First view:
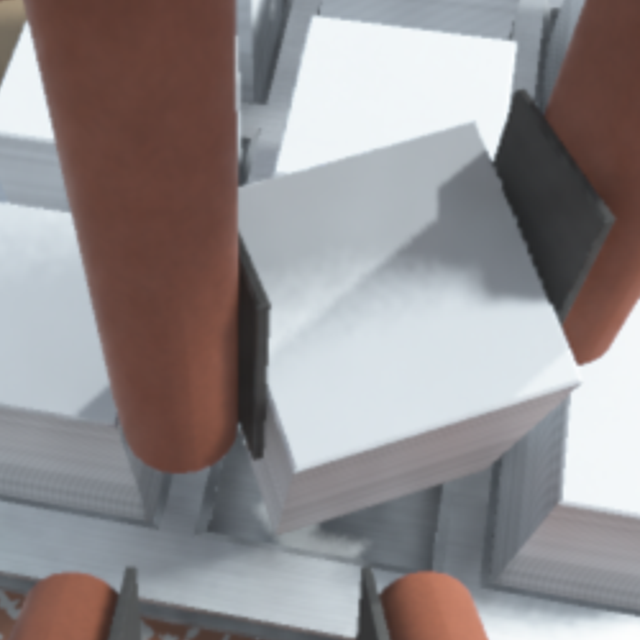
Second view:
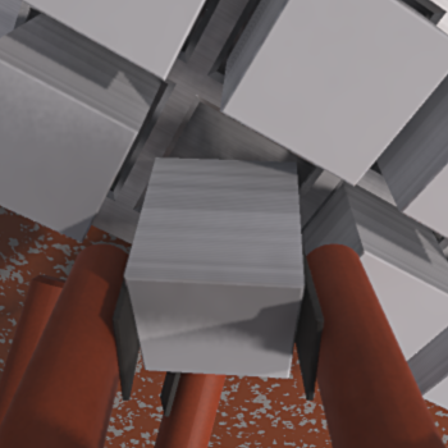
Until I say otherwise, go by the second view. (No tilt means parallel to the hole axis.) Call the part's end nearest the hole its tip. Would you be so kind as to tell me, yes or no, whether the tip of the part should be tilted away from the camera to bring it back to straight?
Yes
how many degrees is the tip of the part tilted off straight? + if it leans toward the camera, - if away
+10°
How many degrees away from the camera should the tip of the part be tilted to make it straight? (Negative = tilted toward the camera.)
10°
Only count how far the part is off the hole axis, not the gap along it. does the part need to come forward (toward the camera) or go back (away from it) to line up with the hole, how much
back, 1 mm
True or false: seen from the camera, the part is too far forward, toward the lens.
True
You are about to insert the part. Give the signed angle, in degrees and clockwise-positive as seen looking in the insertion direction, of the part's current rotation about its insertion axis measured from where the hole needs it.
-29°
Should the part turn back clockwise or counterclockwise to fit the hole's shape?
clockwise
